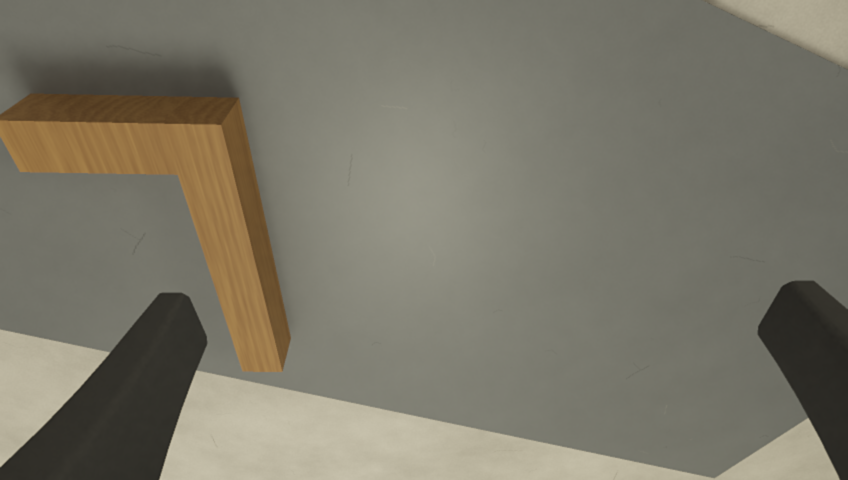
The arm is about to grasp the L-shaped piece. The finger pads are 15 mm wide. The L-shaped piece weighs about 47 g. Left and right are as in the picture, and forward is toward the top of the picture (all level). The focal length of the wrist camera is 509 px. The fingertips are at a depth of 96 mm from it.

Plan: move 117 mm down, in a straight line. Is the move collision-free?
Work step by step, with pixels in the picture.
Path of the gripper's tip: (482, 312) to (452, 75)
Height above the table: 109 mm to -8 mm
After 110 mm, a finger hits the table at (608, 65).
Answer: No

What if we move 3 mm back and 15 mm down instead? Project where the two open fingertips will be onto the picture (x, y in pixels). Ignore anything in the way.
(225, 276) and (726, 267)

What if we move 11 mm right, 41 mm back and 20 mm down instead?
(305, 364) and (706, 357)
